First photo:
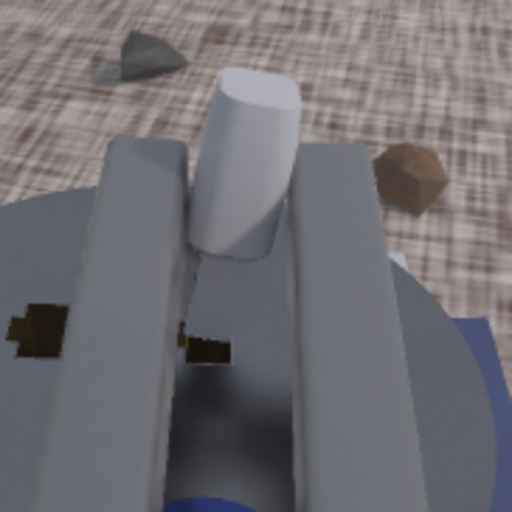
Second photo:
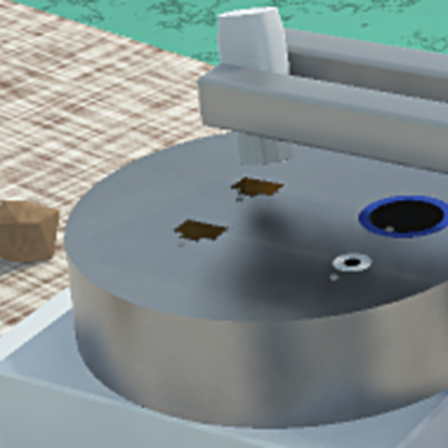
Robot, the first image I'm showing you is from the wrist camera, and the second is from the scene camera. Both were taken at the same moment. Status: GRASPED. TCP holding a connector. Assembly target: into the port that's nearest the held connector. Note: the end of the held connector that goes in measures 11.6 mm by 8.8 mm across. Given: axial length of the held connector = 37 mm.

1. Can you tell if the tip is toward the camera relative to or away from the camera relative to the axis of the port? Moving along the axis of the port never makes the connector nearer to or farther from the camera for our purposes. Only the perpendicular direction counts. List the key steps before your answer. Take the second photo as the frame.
The second photo: tip at [267, 160], port at [257, 186]
The first photo: tip at [207, 317], port at [208, 335]
Let g be the gap along the axis, d the offset away from the second photo's camera, and s the offset to the right in the second photo
s ≈ 2.9 mm
In the second photo it looks 6.1 mm out along the axis: 0.9 g + 0.43 d = 6.1
In the first photo it looks -0.2 mm across the axis (right is positive): 0.85 d + 0.53 s = -0.2
Solving: g = 7.8 mm, d = -2.0 mm
So: Toward
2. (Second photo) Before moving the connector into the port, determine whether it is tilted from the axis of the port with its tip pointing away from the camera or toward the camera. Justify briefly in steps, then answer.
If it were straight, the connector would be seen about 65° from end-on
It's seen about 81° from end-on
Its tail end leans 81 - 65 = 16° away from the camera, so its tip points toward the camera
So: Toward
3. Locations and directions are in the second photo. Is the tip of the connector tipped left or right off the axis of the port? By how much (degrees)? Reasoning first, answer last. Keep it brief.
Tip at [267, 160]
30 mm back along its center line: [251, 40]
If it were straight, that would be at [259, 48]
The difference has a component of 7.7 px left
At about 4.12 px/mm, that's 7.7 / 4.12 = 1.9 mm
Its tail end leans asin(1.9 / 30) = 4° that way, so its tip points right
So: Right, 4°
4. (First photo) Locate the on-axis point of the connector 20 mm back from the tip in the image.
[234, 201]
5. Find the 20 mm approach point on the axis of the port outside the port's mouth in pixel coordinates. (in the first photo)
[208, 240]
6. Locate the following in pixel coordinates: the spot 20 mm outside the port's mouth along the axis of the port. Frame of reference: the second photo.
[252, 113]
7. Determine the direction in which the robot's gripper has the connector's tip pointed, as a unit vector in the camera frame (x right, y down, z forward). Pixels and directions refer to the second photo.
[0.15, 0.96, 0.22]
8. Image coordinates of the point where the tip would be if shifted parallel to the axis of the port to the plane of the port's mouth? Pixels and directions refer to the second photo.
[269, 189]
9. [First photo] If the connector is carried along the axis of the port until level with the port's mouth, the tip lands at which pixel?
[207, 352]
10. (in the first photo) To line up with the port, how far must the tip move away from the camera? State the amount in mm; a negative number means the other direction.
3.6
